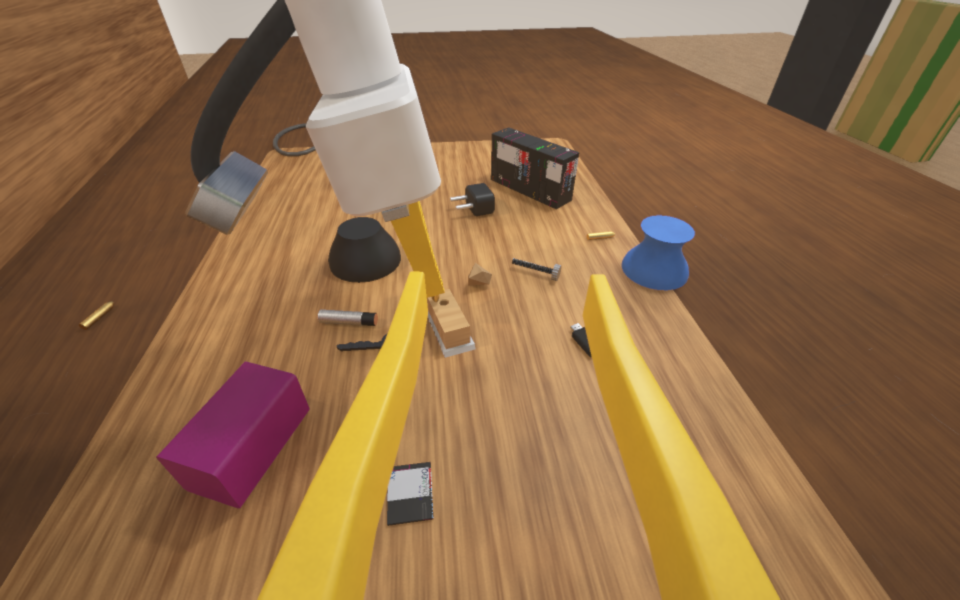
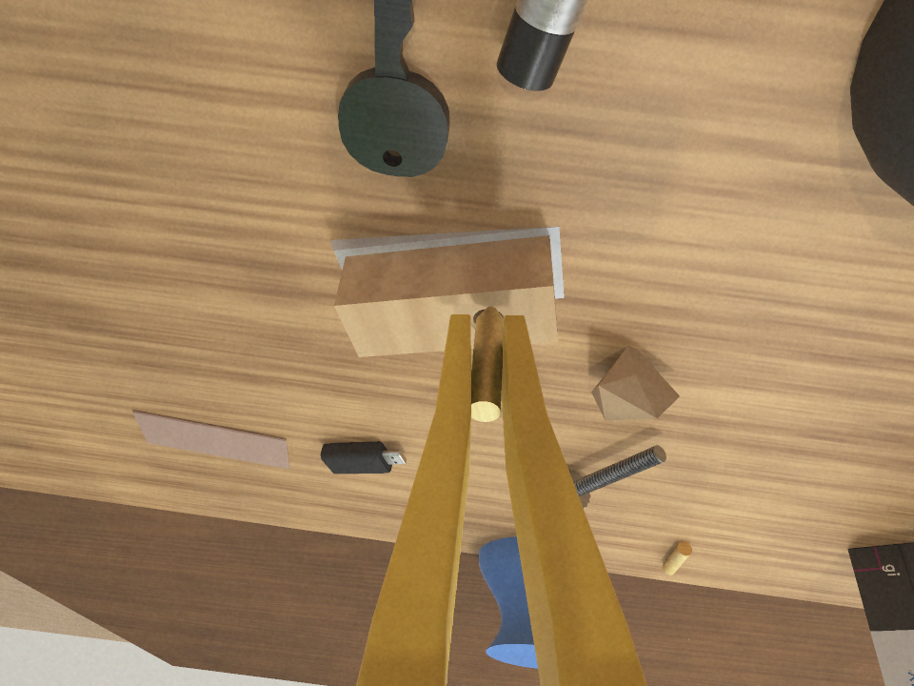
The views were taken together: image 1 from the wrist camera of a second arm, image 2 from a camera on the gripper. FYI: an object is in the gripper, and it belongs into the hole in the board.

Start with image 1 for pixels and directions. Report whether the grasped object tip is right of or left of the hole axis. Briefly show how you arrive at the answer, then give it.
Tip at (436, 301), hole at (443, 302)
Gap along the axis ≈ 1.6 mm
Pushed straight in, it lands at (436, 302)
Its miss has a component of 7.1 px left
Scale that way ≈ 1.31 px/mm
Offset = 7.1 / 1.31 = 5.4 mm
So: Left
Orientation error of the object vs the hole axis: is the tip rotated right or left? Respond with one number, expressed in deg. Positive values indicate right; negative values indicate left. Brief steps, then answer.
Tip at (436, 301)
10 mm back along its center line: (434, 291)
If it were straight, that would be at (435, 290)
The difference has a component of 1.2 px left
At about 1.34 px/mm, that's 1.2 / 1.34 = 0.9 mm
Its tail end leans asin(0.9 / 10) = 5° that way, so its tip points right
So: 5
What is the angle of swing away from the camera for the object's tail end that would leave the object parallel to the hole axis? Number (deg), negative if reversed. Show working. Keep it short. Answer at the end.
Tip at (436, 301)
10 mm back along its center line: (434, 291)
If it were straight, that would be at (435, 290)
The difference has a component of 0.3 px closer to the camera
At about 0.78 px/mm, that's 0.3 / 0.78 = 0.4 mm
Its tail end leans asin(0.4 / 10) = 2° that way, so its tip points farther from the camera
So: 2
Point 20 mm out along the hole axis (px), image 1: (441, 280)
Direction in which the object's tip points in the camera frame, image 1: [0.10, 0.77, 0.63]
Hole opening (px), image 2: (488, 321)
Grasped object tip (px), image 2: (490, 310)
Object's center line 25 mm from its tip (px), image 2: (485, 398)
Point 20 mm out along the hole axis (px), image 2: (486, 393)
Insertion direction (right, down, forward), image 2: [0.05, -0.77, 0.63]
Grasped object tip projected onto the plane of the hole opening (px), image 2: (491, 305)
